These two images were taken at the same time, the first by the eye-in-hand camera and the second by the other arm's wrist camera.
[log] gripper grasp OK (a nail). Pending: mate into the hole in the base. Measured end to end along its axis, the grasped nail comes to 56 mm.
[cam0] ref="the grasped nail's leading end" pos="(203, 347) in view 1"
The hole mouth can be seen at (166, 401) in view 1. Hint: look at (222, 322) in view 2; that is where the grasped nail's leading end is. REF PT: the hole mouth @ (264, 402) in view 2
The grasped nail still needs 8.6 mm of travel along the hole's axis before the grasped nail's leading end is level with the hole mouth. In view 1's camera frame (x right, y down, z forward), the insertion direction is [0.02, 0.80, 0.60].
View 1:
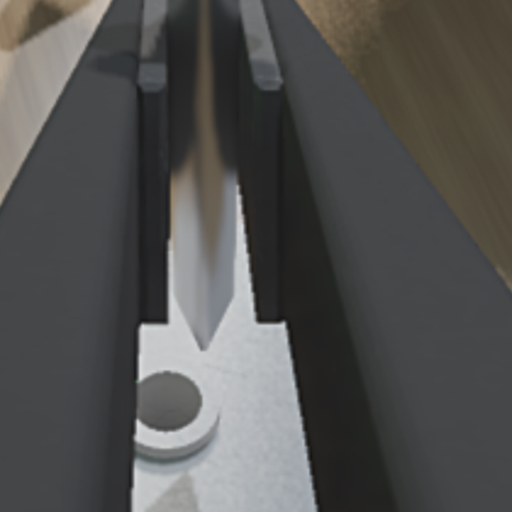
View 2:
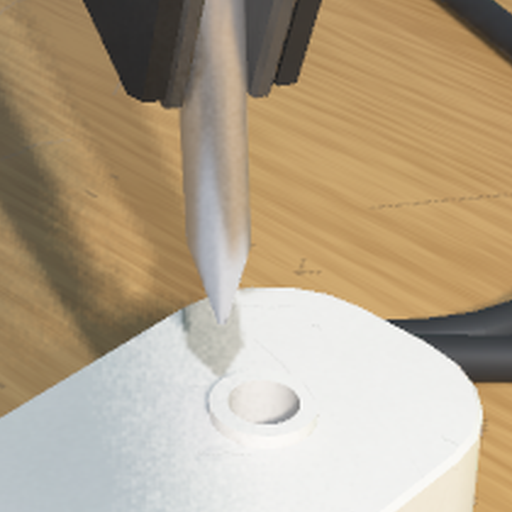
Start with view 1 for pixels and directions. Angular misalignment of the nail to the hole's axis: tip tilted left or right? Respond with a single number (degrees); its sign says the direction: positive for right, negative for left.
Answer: -0.4
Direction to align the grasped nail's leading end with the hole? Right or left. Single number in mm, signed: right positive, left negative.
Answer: -3.4
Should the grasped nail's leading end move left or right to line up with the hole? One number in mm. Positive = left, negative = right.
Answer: 3.4
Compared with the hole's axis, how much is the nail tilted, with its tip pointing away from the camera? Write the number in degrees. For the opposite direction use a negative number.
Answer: 0.0
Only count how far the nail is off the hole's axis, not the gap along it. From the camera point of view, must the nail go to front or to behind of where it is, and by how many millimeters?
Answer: To behind, 0.9 mm
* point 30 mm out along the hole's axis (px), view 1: (158, 167)
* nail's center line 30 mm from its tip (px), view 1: (203, 94)
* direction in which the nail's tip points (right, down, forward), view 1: [0.01, 0.80, 0.60]
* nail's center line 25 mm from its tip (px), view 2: (210, 39)
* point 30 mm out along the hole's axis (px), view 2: (260, 85)
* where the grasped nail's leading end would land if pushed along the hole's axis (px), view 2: (224, 403)
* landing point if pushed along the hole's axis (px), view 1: (204, 408)
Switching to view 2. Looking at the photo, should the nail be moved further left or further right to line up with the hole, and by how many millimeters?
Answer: Further right, 3.4 mm
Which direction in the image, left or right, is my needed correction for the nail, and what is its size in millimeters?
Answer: Right, 3.4 mm
